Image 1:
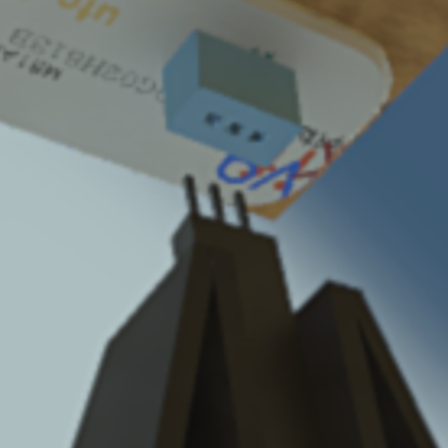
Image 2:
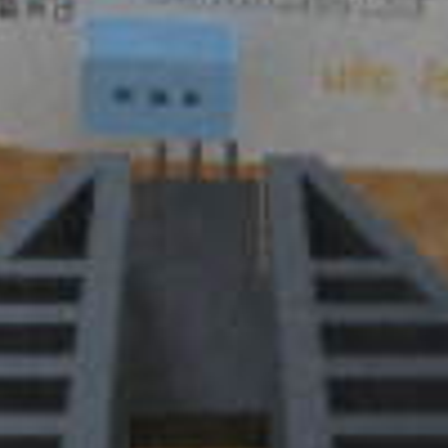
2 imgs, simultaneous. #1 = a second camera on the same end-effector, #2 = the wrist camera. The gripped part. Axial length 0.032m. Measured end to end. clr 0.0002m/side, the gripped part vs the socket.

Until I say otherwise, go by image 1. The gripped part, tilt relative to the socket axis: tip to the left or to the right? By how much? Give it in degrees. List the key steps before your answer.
Tip at [213, 185]
20 mm back along its center line: [245, 347]
If it were straight, that would be at [229, 369]
The difference has a component of 18.2 px to the right
At about 12.33 px/mm, that's 18.2 / 12.33 = 1.5 mm
Its tail end leans asin(1.5 / 20) = 4° that way, so its tip points to the left
Answer: Left, 4°
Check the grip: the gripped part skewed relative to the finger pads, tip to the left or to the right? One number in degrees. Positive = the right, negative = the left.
0
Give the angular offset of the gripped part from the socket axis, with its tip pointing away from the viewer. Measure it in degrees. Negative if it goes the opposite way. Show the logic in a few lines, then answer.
If it were straight, the gripped part would be seen about 49° from end-on
It's seen about 42° from end-on
Its tail end leans 49 - 42 = 7° toward the viewer, so its tip points away from the viewer
Answer: 7
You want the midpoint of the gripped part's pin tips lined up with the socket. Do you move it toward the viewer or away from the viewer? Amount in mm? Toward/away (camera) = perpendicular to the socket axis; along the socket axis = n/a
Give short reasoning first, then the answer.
Image 1: tip at [213, 185], socket at [234, 128]
Image 2: tip at [196, 145], socket at [157, 98]
Let g be the gap along the axis, d the offset away from image 1's camera, and s the offset to the right in image 1
s ≈ -2.5 mm
In image 1 it looks 4.8 mm out along the axis: 0.73 g + 0.68 d + 0.01 s = 4.8
In image 2 it looks 3.3 mm out along the axis: 0.41 g - 0.75 d + 0.52 s = 3.3
Solving: g = 8.2 mm, d = -1.7 mm
Answer: Away, 1.7 mm
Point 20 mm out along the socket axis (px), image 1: [252, 299]
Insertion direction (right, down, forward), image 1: [-0.09, -0.81, 0.58]
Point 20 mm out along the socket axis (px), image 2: [153, 219]
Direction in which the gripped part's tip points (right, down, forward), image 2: [-0.01, -0.61, 0.79]
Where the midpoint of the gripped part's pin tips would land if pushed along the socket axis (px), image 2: [196, 99]
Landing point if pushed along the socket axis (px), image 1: [207, 119]
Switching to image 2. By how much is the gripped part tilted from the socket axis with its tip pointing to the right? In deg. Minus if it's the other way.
-1
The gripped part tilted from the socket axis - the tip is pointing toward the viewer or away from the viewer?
Toward
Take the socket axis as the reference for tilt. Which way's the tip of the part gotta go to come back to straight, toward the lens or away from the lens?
Away
